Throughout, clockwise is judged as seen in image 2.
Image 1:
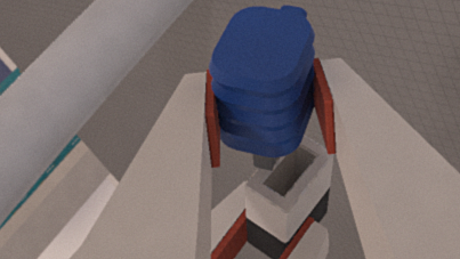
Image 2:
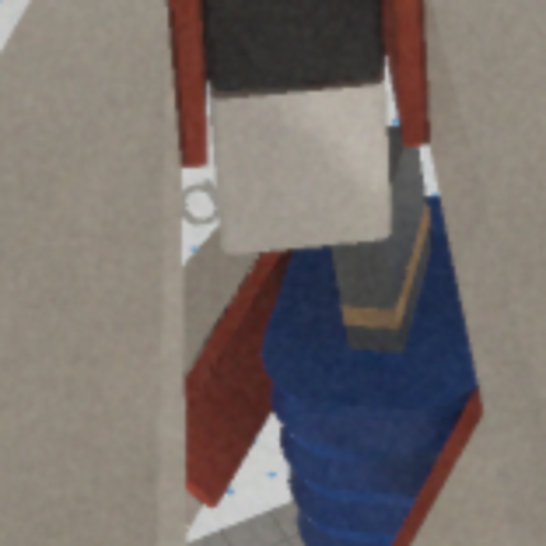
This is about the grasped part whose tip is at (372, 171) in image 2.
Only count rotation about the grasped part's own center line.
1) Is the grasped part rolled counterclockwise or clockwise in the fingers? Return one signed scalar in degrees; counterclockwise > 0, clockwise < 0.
+23
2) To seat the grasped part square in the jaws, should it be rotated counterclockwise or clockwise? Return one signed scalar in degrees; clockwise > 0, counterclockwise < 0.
+23
